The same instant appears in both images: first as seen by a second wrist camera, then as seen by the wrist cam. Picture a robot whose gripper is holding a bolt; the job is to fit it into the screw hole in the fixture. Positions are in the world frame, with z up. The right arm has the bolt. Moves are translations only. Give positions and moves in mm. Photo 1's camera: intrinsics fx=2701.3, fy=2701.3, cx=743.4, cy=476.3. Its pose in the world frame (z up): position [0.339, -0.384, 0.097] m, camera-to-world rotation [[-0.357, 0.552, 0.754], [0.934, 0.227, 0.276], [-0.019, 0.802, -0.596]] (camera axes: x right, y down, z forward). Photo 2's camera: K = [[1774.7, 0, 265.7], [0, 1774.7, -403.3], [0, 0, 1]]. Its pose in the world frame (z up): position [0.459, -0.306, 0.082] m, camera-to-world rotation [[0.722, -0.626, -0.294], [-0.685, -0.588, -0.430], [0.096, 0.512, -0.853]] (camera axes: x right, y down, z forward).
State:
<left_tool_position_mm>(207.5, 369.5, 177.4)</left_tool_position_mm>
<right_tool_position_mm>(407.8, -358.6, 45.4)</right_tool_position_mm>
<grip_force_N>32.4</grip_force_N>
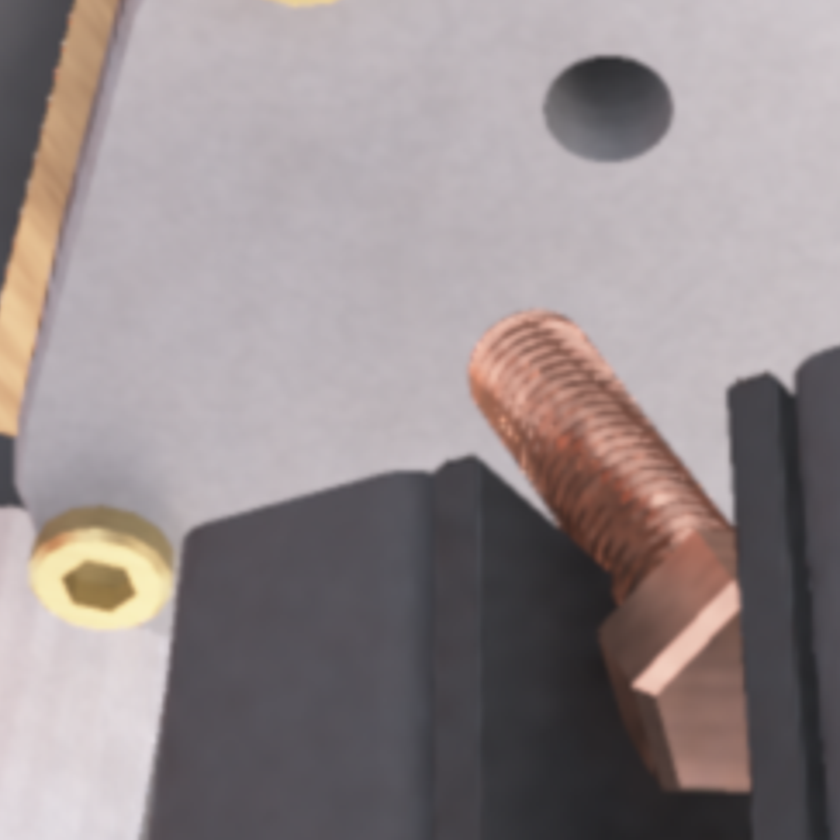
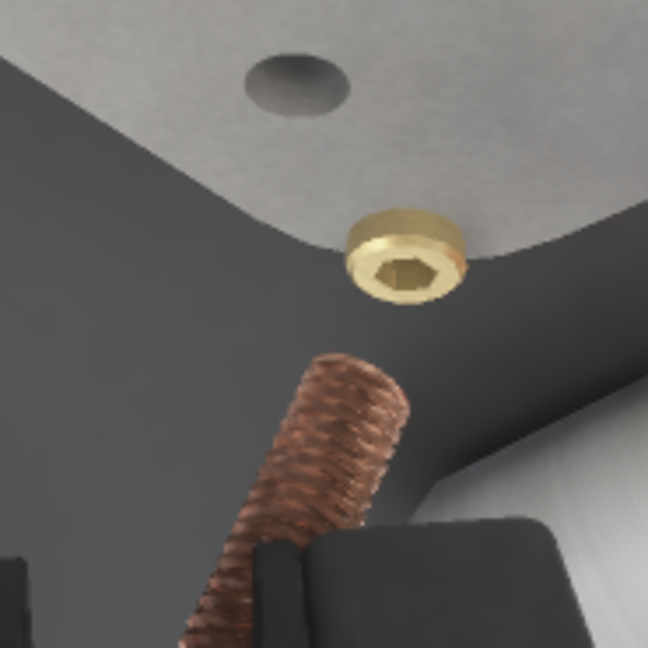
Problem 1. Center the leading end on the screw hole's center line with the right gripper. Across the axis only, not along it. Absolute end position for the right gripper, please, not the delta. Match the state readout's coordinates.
(405.8, -355.8, 45.0)
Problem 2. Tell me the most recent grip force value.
32.4 N
